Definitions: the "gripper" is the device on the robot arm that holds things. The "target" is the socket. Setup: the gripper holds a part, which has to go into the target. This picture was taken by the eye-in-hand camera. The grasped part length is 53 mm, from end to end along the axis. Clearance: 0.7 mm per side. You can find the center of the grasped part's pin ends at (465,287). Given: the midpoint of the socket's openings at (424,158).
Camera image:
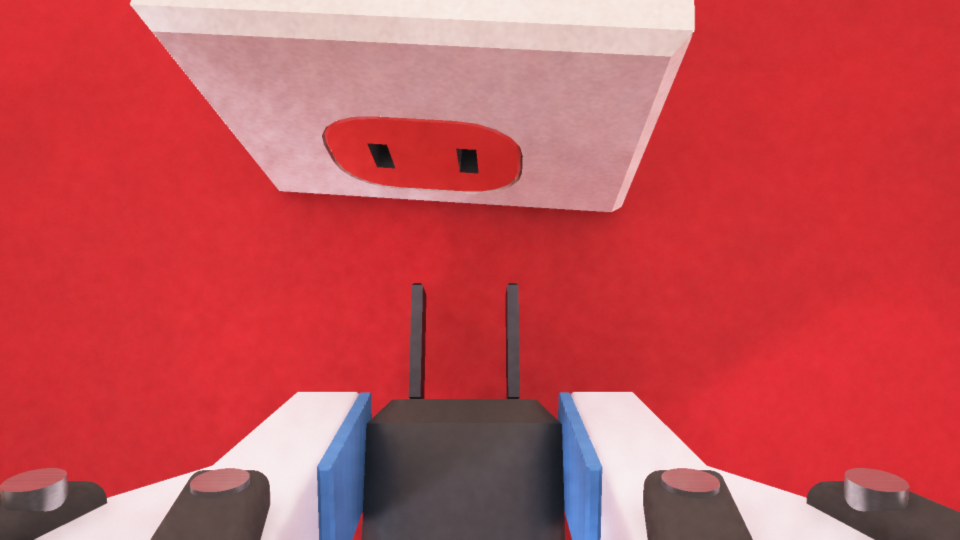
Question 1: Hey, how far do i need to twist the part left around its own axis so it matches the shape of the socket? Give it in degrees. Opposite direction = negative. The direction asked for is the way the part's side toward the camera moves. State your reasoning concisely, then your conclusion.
Across its tip, its midline runs from (413,287) to (517,287)
Matched to the socket, that would run from (414,288) to (517,286)
So it's rolled about 2° right
Final answer: 2
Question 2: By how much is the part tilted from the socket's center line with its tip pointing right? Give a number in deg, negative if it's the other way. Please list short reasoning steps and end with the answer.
Tip at (465,287)
30 mm back along its center line: (464,519)
If it were straight, that would be at (443,518)
The difference has a component of 21.4 px right
At about 7.97 px/mm, that's 21.4 / 7.97 = 2.7 mm
Its back end leans asin(2.7 / 30) = 5° that way, so its tip points left
Final answer: -5
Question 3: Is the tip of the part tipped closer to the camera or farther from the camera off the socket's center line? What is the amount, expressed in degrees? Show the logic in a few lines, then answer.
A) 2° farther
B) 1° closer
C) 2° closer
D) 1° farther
If it were straight, the part would be seen about 75° from end-on
It's seen about 77° from end-on
Its back end leans 77 - 75 = 2° farther from the camera, so its tip points closer to the camera
Final answer: C
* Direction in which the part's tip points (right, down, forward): [0.00, -0.97, 0.25]
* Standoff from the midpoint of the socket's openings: 18.9 mm
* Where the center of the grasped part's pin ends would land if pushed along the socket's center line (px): (477,162)
